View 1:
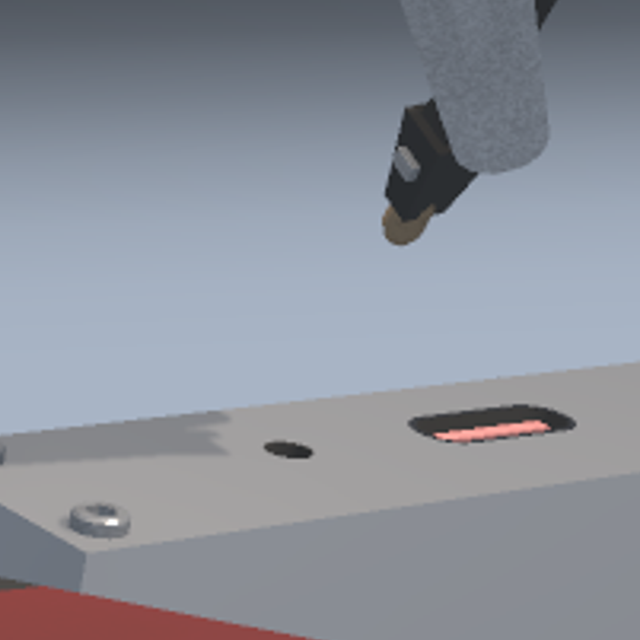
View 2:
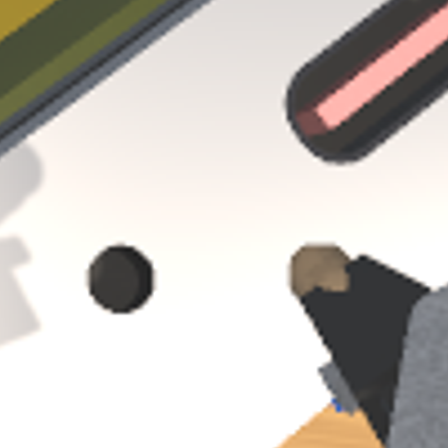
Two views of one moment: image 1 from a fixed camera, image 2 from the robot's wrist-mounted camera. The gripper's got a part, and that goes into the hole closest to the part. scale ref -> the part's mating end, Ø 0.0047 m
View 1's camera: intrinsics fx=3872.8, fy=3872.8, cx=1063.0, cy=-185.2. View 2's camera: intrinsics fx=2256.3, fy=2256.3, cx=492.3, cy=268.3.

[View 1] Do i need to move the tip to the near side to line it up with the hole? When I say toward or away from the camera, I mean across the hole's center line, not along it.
yes
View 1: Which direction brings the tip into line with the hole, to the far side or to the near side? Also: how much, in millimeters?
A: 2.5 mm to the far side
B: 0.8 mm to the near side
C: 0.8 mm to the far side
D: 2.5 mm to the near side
B
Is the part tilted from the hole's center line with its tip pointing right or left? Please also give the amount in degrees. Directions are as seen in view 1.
13.3° left
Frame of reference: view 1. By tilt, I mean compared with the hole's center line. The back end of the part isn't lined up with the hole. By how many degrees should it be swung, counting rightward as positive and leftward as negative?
-13.3°
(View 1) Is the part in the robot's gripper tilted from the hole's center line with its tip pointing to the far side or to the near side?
far side
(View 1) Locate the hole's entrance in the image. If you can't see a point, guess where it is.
(288, 450)
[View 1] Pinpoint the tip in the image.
(396, 235)
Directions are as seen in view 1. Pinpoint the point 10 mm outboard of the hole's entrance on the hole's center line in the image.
(304, 363)
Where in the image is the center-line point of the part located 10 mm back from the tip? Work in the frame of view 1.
(429, 175)
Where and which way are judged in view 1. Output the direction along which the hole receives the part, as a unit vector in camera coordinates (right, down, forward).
[-0.19, 0.97, 0.12]
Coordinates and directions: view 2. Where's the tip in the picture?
(308, 262)
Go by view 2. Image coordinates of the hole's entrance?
(121, 279)
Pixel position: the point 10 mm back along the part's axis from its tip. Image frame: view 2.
(373, 327)
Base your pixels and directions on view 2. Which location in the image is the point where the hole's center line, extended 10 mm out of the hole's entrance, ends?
(151, 273)
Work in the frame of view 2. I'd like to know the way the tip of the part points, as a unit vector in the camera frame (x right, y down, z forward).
[-0.51, -0.45, 0.73]
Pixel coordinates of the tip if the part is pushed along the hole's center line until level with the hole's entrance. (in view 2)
(211, 277)
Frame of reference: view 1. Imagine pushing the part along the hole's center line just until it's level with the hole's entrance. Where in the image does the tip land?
(357, 457)
